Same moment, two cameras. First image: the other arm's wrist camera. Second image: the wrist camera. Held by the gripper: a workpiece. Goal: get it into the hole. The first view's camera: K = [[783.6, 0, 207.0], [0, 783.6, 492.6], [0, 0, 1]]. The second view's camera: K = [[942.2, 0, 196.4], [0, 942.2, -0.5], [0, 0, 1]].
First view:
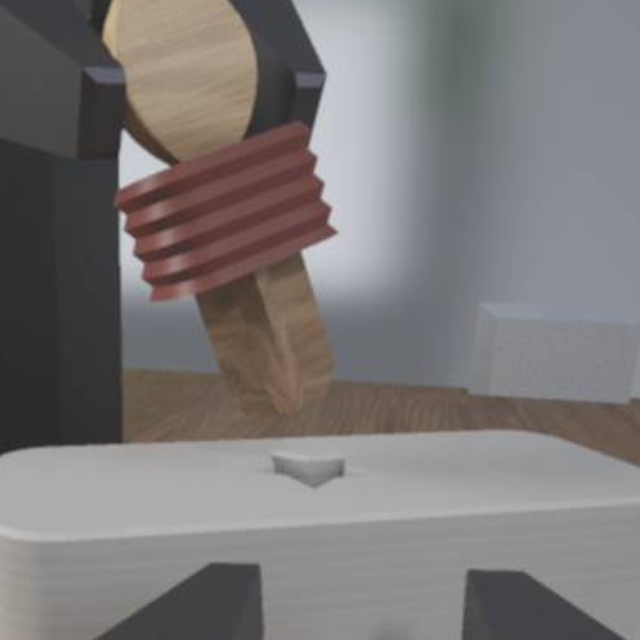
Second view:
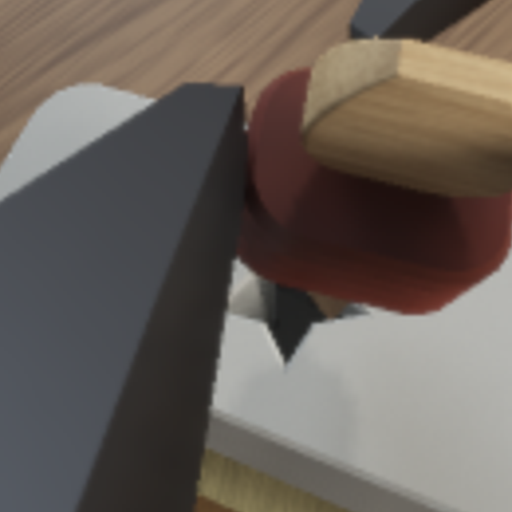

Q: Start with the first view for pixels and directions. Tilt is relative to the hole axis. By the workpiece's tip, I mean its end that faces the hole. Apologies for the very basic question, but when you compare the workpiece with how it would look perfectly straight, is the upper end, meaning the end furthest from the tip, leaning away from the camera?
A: No
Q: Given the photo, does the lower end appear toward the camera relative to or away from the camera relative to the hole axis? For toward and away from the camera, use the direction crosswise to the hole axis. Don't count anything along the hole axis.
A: Toward
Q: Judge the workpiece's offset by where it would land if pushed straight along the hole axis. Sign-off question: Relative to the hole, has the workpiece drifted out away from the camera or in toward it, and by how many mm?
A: In toward the camera, 2.8 mm
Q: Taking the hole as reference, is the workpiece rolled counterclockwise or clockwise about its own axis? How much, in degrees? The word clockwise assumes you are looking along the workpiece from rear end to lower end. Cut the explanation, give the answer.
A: Counterclockwise, 11°
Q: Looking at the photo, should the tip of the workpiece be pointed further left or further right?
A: It should be pointed further left.
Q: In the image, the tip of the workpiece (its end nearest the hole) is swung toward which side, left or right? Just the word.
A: right
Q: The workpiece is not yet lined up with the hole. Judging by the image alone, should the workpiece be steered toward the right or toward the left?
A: Toward the right
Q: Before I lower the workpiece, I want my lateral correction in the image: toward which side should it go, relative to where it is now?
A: The right.
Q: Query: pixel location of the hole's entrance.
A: (310, 466)
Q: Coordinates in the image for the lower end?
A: (287, 405)
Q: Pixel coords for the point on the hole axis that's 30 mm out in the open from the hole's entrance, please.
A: (321, 282)
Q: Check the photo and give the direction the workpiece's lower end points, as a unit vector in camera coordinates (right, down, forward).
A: [0.33, 0.88, 0.34]
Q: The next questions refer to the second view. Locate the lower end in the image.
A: (313, 261)
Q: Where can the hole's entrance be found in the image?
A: (289, 288)
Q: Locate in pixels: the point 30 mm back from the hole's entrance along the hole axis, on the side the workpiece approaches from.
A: (252, 194)
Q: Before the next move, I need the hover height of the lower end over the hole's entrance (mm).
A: 10.9 mm
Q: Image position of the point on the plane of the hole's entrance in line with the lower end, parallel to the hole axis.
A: (323, 291)
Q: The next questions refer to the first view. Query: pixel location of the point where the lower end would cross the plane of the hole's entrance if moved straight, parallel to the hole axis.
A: (284, 469)
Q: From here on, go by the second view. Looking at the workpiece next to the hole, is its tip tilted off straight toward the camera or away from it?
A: Its tip is tilted off away from the camera.
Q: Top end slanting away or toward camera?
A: toward
